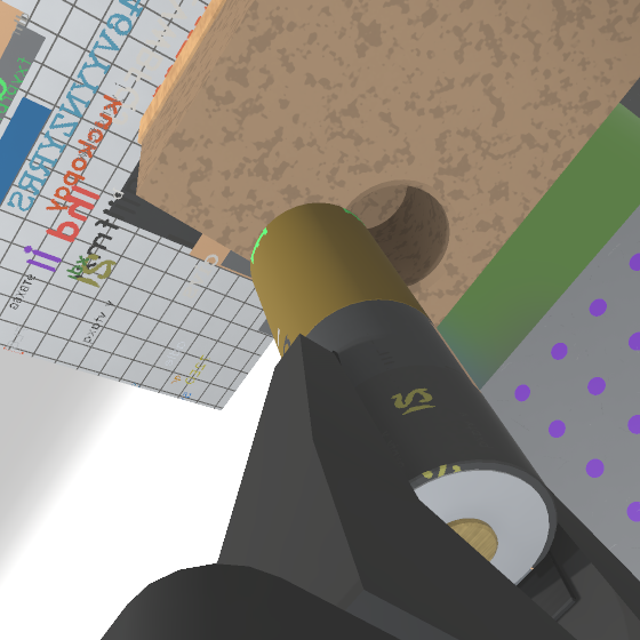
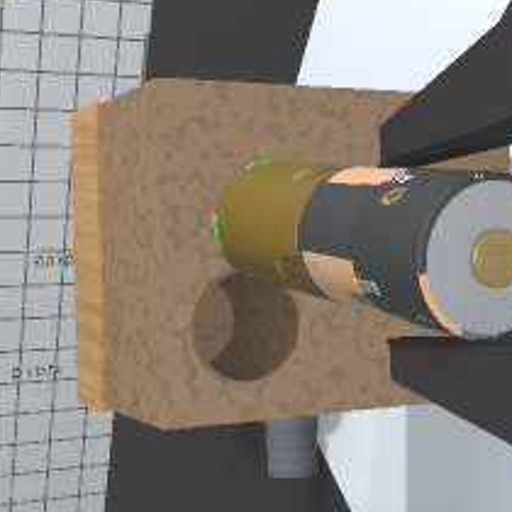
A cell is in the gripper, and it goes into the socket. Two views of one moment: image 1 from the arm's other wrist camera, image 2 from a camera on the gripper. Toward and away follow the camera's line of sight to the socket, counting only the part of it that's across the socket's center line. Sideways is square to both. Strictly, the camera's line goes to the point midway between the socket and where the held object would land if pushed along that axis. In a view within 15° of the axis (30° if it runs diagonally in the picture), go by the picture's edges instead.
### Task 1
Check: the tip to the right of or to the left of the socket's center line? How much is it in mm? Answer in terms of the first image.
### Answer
Left, 14.8 mm
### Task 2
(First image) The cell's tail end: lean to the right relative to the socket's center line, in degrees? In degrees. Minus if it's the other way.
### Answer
3
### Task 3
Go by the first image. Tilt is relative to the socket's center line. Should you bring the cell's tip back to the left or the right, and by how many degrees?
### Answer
The right, 3°
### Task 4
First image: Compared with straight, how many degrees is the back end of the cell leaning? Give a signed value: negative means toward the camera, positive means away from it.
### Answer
+5°
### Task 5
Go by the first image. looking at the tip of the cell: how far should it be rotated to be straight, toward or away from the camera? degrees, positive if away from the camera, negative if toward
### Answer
+5°
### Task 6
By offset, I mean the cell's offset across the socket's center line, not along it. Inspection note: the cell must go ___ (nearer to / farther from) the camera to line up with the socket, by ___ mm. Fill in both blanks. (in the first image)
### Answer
Farther from, 14.4 mm
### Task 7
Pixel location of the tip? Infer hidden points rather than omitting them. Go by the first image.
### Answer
(311, 260)
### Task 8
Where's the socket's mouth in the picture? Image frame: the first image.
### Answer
(395, 241)
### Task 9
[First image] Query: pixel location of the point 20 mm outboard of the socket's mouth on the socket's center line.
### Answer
(420, 281)
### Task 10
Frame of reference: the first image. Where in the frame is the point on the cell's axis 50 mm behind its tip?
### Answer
(401, 431)
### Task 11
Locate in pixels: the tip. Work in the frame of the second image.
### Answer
(268, 220)
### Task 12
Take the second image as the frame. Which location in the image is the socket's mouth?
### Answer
(251, 326)
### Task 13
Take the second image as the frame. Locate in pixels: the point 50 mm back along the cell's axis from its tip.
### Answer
(411, 244)
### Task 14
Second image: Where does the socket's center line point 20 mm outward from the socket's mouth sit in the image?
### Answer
(294, 331)
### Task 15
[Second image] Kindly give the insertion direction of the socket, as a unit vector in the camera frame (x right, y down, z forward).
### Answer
[-0.49, 0.02, 0.87]
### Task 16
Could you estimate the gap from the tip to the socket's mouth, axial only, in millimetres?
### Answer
23.4 mm
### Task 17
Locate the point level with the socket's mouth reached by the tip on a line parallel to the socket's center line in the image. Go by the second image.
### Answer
(220, 225)
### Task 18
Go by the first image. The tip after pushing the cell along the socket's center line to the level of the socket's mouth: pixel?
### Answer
(294, 215)
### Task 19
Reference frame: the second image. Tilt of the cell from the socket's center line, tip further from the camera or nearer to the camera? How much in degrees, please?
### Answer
0 deg
